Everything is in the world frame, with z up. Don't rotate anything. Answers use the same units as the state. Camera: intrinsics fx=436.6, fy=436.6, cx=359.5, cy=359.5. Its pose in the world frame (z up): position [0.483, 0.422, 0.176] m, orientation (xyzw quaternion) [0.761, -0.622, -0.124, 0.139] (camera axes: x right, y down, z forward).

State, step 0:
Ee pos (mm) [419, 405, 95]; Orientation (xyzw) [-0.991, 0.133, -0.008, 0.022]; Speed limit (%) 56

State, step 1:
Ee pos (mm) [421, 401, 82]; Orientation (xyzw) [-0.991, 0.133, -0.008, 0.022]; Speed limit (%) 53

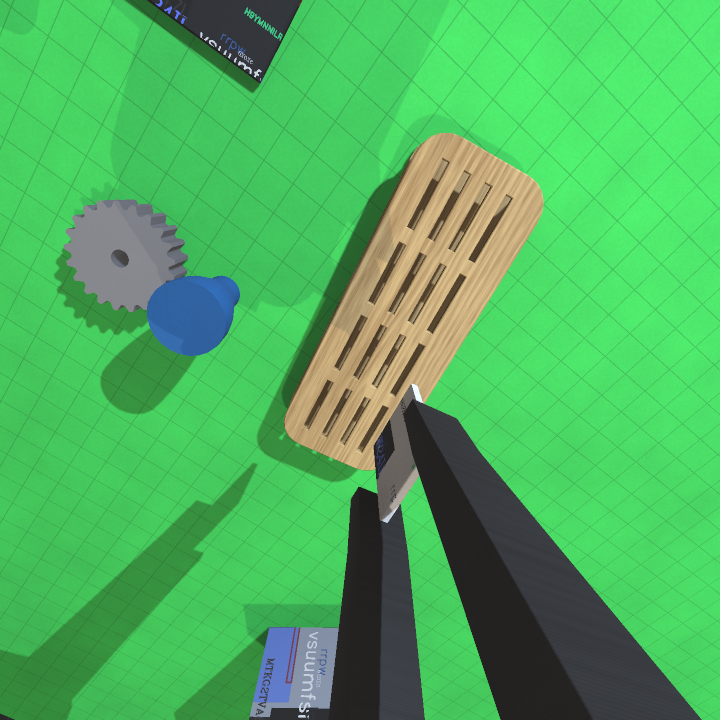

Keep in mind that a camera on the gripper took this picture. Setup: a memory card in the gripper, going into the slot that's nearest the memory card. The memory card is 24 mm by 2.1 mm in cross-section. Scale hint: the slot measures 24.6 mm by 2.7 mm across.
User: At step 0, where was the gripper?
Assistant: [419, 405, 95]
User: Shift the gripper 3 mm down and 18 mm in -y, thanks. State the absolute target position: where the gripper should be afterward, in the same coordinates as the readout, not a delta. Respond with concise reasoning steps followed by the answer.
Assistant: Now at [421, 401, 82]
Move by [0, -18, -3]
x: 421 + 0 = 421
y: 401 - 18 = 383
z: 82 - 3 = 79
Answer: [421, 383, 79]
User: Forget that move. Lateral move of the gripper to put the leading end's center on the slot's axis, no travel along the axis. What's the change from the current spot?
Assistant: [0, 0, 0]
